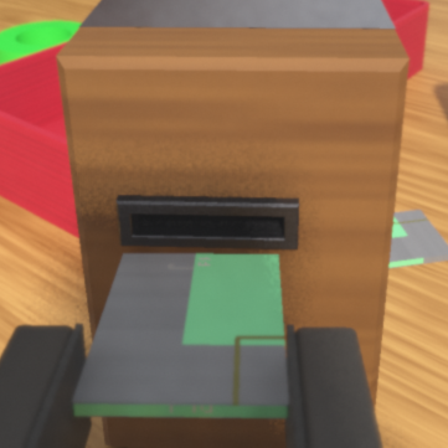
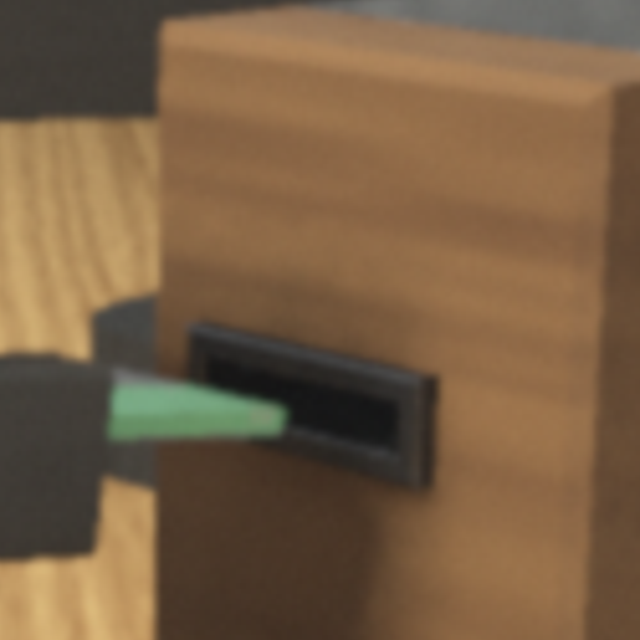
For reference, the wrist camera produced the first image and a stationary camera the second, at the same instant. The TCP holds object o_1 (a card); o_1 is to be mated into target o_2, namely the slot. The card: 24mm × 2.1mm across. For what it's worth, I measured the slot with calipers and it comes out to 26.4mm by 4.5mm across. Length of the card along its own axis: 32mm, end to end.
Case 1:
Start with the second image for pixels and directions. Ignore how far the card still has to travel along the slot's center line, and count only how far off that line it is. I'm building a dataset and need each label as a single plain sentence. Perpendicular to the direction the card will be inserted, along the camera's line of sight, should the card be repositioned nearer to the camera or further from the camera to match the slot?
It should be repositioned further from the camera.

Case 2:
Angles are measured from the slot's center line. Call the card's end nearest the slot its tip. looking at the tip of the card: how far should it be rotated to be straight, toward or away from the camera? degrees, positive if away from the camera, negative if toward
-3°

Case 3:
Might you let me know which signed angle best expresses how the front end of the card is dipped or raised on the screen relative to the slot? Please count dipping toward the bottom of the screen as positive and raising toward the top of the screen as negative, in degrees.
+6°

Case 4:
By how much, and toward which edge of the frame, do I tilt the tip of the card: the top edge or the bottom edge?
6° toward the top edge
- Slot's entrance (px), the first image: [207, 226]
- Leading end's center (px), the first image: [200, 259]
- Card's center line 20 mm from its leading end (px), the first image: [189, 341]
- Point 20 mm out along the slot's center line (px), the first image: [195, 306]
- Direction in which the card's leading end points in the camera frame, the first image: [0.02, -0.30, 0.95]
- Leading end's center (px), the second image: [190, 399]
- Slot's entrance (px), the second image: [296, 404]
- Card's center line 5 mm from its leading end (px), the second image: [144, 400]
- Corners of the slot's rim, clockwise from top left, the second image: [200, 355], [398, 403], [396, 456], [200, 405]
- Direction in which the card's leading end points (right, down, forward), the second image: [0.83, -0.12, 0.55]
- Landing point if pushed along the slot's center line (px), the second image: [297, 380]
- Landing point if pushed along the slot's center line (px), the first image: [207, 216]

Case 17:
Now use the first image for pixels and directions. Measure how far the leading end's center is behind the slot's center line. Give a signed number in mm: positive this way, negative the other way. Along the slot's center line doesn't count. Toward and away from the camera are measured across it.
-2

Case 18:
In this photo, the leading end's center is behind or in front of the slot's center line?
In front
